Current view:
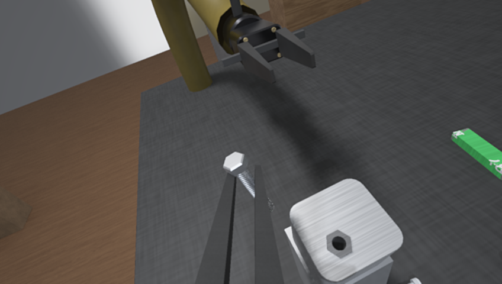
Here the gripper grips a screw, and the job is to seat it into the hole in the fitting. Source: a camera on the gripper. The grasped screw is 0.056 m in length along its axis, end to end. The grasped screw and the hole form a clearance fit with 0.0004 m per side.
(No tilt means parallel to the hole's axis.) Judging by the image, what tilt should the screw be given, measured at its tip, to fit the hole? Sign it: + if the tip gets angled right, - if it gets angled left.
-15°

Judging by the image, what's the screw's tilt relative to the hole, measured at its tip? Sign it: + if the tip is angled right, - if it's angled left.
15°

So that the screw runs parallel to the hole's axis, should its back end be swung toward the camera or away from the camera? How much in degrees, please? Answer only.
8° toward

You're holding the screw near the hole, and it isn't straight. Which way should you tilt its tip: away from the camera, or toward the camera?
away

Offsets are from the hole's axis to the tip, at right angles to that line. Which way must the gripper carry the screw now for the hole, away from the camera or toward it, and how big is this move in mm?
Toward the camera, 21.7 mm.

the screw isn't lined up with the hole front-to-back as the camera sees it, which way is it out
back, away from the camera

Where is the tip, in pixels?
[269, 208]

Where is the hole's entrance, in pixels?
[339, 243]

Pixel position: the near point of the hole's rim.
[339, 250]

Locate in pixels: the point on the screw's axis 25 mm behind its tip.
[254, 189]

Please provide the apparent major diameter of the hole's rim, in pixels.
16

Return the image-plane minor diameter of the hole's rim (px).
13

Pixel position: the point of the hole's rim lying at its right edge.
[346, 243]

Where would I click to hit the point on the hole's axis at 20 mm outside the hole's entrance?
[342, 234]

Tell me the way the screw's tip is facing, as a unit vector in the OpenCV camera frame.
[0.41, 0.66, 0.63]

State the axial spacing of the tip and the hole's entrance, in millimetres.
1.2

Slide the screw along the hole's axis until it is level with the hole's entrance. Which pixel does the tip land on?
[269, 209]
